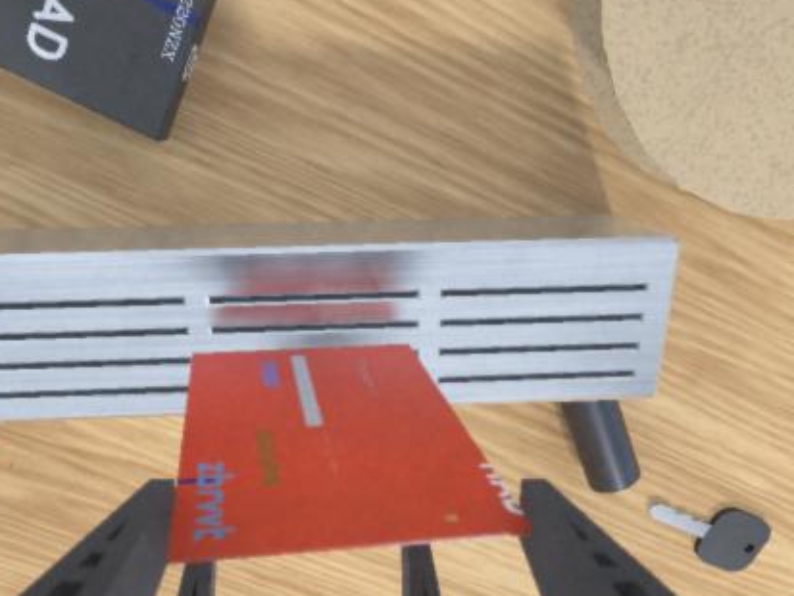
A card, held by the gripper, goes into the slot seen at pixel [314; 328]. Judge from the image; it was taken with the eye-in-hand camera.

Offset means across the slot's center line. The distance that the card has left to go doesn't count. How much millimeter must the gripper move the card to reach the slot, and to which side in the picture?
3.4 mm to the right

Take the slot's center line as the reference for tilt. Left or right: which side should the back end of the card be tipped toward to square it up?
Left

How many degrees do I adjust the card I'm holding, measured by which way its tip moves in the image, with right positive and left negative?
5°

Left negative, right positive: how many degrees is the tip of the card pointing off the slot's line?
-5°

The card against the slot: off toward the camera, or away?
away

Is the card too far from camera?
Yes

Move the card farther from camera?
No

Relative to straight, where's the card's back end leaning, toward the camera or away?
It's leaning away from the camera.

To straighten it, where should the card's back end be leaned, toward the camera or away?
It should be leaned toward the camera.
